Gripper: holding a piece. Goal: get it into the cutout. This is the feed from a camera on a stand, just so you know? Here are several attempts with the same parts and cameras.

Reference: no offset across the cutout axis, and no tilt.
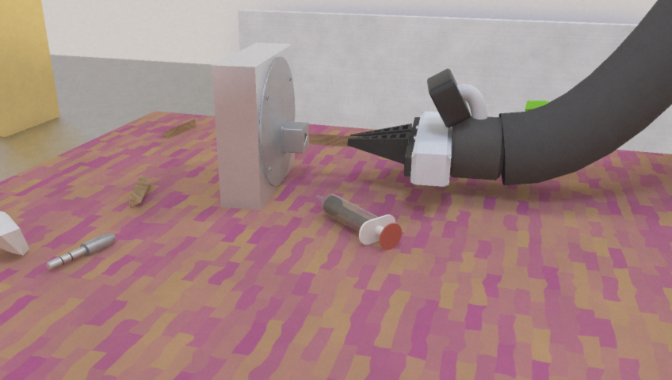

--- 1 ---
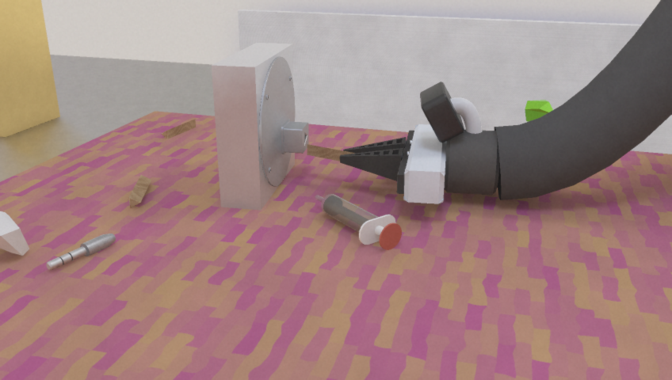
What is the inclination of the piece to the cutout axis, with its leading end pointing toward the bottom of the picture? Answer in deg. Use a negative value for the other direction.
-6
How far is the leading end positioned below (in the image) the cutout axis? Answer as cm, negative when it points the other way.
1.01
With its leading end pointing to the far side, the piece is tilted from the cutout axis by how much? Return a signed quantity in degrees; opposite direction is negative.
20
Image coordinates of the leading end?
(308, 148)
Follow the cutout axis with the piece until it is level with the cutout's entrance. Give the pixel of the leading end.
(305, 148)

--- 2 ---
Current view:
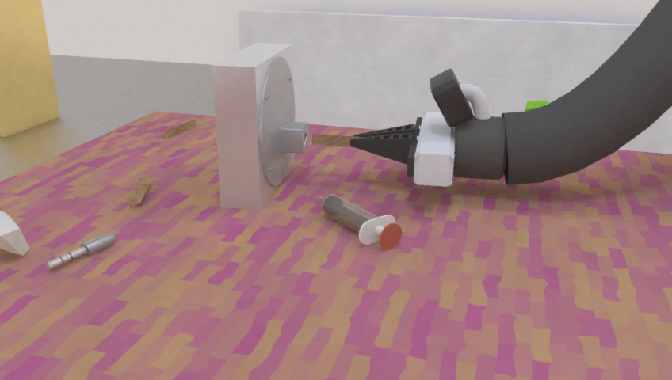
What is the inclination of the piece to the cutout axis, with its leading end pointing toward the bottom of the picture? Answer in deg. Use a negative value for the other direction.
0
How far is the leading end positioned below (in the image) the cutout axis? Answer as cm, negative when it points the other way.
0.00
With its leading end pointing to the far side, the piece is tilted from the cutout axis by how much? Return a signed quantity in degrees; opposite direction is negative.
0
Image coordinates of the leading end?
(312, 138)
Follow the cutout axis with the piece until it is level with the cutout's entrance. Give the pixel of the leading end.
(305, 137)

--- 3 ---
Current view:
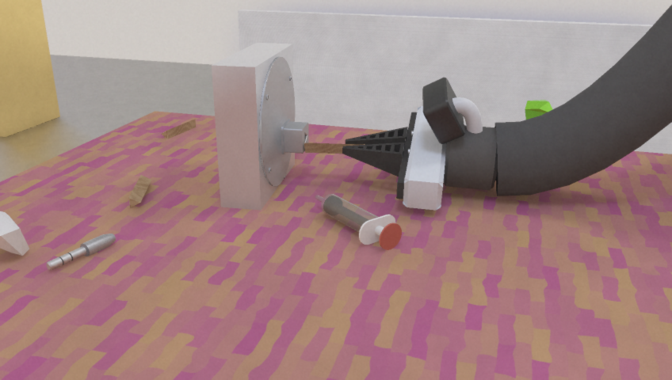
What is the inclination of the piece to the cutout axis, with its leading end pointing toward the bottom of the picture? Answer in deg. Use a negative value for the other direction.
2
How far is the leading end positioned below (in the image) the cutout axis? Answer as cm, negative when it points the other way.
0.78
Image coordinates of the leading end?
(305, 146)
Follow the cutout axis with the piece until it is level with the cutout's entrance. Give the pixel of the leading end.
(304, 146)

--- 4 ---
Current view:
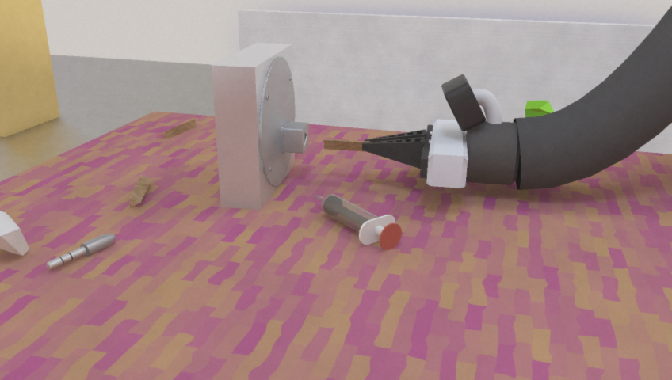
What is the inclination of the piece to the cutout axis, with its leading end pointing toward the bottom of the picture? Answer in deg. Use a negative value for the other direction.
0
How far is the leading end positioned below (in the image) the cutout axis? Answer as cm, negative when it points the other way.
0.35
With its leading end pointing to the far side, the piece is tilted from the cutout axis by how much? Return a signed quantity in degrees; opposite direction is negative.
0
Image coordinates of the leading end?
(324, 142)
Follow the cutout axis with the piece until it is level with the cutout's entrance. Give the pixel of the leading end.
(306, 141)

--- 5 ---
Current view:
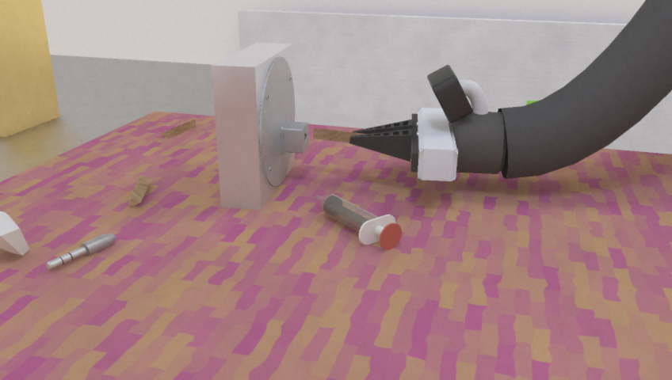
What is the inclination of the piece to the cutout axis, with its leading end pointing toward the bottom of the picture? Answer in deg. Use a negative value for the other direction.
-3
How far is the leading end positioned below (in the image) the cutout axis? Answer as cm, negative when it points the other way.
-0.55
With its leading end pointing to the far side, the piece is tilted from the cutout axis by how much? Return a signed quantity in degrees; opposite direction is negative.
11
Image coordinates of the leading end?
(314, 132)
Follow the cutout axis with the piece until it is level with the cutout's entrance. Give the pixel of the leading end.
(308, 132)

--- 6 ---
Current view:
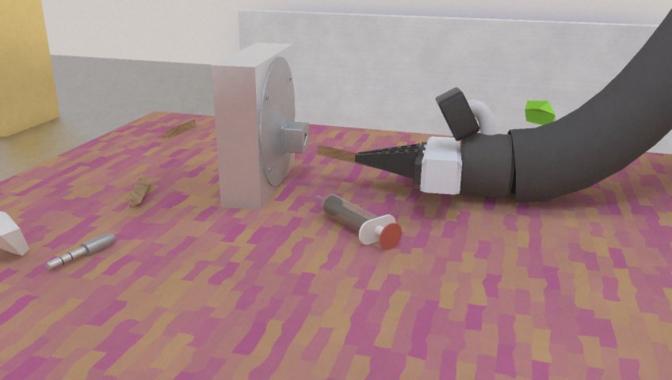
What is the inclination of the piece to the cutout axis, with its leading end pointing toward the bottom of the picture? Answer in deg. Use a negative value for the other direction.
-9
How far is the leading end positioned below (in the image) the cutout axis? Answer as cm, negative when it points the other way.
0.92
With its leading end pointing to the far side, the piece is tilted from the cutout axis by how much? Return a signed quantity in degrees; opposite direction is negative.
3
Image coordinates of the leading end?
(318, 148)
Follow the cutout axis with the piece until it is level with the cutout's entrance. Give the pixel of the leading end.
(304, 147)
